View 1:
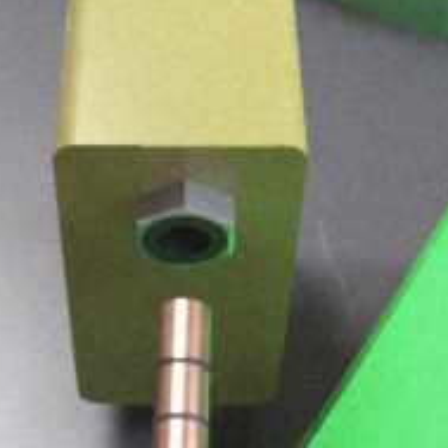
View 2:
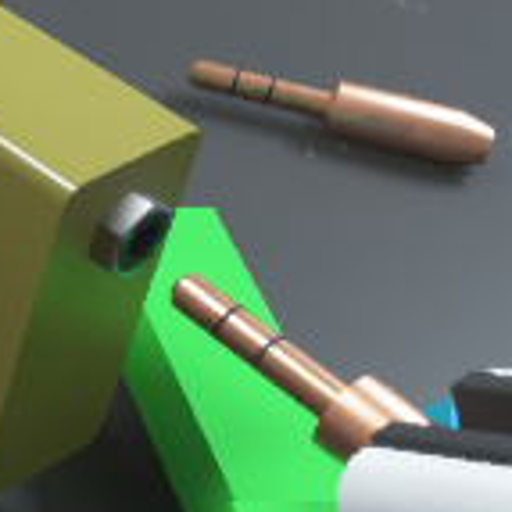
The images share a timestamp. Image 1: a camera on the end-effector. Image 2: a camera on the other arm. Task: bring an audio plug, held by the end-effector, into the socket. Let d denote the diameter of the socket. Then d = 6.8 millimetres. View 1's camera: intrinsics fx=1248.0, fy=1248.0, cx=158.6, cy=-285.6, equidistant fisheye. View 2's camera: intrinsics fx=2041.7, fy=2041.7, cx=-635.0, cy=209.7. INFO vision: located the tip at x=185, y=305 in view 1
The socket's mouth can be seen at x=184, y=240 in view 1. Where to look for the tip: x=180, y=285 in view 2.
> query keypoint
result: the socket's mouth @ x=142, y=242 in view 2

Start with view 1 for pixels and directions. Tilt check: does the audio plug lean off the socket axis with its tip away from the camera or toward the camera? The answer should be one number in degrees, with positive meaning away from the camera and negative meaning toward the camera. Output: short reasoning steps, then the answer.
If it were straight, the audio plug would be seen about 58° from end-on
It's seen about 60° from end-on
Its rear end leans 60 - 58 = 2° away from the camera, so its tip points toward the camera
Answer: -2

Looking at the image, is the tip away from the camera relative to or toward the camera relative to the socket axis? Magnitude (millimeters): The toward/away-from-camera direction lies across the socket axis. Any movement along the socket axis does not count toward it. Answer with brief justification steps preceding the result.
View 1: tip at x=185, y=305, socket at x=184, y=240
View 2: tip at x=180, y=285, socket at x=142, y=242
Let g be the gap along the axis, d the offset away from view 1's camera, and s the offset to the right in view 1
s ≈ 0.1 mm
In view 1 it looks 8.3 mm out along the axis: 0.82 g + 0.58 d = 8.3
In view 2 it looks 2.2 mm across the axis (down is positive): 0.76 d - 0.65 s = 2.2
Solving: g = 8.0 mm, d = 3.0 mm
Answer: 3.0 mm away

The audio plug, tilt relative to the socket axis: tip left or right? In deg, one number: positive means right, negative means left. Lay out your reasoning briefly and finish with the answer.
Tip at x=185, y=305
10 mm back along its center line: x=182, y=375
If it were straight, that would be at x=185, y=373
The difference has a component of 2.5 px left
At about 8.46 px/mm, that's 2.5 / 8.46 = 0.3 mm
Its rear end leans asin(0.3 / 10) = 2° that way, so its tip points right
Answer: +2
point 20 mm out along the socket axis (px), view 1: x=184, y=376
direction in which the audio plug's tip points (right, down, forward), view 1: [0.04, -0.54, 0.84]
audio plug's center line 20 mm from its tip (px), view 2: x=287, y=367
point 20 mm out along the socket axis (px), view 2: x=251, y=315
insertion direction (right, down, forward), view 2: [-0.55, -0.53, 0.64]
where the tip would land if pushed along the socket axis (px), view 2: x=137, y=256
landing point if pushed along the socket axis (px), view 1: x=185, y=253

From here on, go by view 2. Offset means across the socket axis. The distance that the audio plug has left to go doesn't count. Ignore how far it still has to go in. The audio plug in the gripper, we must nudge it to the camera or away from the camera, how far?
To the camera, 2.0 mm.

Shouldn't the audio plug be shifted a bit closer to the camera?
Yes
